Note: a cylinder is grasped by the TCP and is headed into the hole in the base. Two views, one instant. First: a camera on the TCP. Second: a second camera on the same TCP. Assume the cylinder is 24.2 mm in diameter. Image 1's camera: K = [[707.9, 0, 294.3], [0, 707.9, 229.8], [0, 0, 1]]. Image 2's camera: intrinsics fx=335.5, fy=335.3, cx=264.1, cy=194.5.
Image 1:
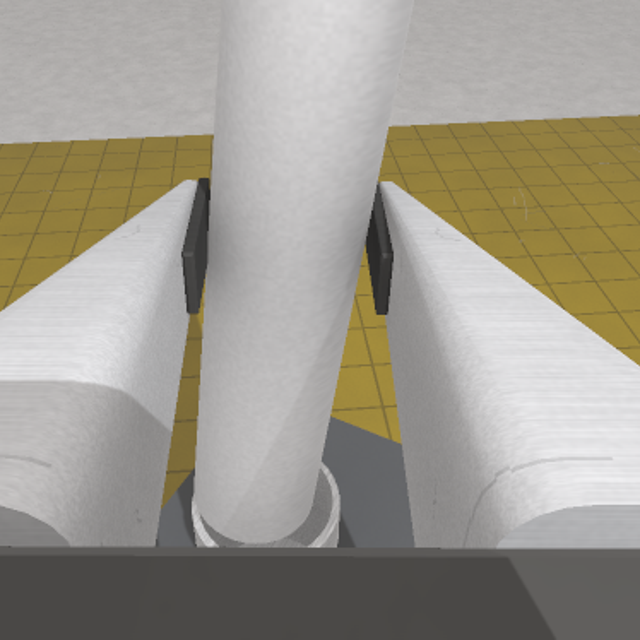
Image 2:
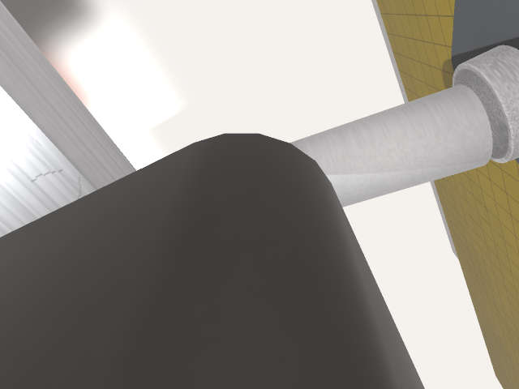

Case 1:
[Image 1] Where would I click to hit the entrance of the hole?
(265, 498)
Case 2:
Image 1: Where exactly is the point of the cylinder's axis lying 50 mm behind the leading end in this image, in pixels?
(279, 294)
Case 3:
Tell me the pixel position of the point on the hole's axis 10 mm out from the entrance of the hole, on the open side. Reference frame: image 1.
(264, 466)
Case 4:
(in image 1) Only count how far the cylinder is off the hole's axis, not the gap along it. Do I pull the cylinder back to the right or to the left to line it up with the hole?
right
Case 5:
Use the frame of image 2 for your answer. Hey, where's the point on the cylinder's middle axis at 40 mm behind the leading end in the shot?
(333, 169)
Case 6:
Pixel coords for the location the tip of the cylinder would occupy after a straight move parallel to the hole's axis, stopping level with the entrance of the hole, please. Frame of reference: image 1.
(254, 498)
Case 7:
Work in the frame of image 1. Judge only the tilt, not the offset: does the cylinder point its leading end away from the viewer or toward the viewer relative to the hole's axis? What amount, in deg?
away, 1 degree
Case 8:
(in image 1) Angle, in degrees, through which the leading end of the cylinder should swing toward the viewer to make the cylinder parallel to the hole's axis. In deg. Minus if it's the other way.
1
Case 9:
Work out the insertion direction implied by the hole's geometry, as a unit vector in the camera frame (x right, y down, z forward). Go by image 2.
[0.89, -0.39, -0.25]
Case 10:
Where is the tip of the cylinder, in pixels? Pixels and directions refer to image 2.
(468, 126)
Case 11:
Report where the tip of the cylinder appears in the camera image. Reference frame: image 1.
(254, 488)
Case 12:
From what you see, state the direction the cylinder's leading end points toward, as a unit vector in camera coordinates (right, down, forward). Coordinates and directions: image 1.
[-0.11, 0.83, 0.54]
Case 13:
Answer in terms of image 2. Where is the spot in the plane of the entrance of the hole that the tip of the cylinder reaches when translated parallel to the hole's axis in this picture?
(479, 121)
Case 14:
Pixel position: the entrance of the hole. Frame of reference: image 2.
(478, 114)
